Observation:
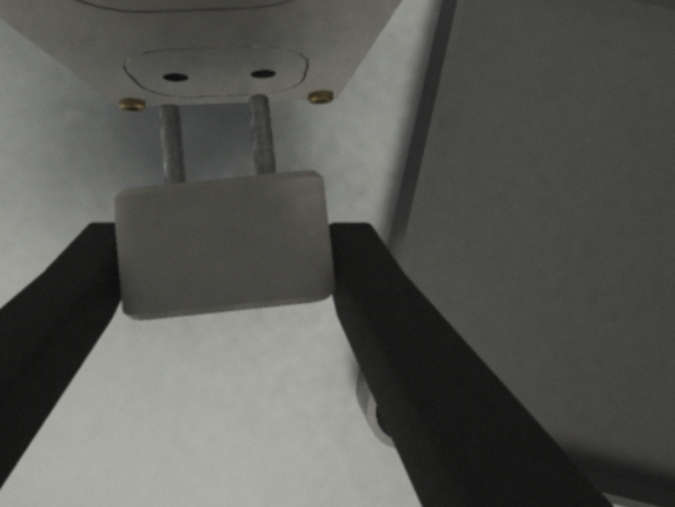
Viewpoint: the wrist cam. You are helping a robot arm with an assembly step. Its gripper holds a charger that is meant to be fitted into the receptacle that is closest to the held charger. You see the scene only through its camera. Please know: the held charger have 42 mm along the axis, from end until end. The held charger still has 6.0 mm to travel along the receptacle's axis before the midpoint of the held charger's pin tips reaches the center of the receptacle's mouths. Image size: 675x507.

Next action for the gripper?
Tilt the charger's rear end 4° to the left, pivoting on its leading end. Move the charger 1.4 mm to the right and 1.2 mm further from the camera. Then push it straight in.
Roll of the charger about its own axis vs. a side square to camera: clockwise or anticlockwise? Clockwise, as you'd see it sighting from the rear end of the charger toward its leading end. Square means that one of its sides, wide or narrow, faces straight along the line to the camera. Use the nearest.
Anticlockwise
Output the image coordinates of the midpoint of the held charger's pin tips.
(213, 101)
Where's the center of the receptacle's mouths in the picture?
(219, 75)
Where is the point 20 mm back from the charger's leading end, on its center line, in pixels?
(222, 195)
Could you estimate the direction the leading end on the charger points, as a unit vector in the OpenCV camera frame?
[-0.10, -0.99, 0.06]
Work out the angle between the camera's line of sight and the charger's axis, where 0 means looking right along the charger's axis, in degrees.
74°
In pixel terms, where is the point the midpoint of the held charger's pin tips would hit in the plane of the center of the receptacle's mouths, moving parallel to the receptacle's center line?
(212, 73)
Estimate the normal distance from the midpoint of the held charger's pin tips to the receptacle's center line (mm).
1.9 mm
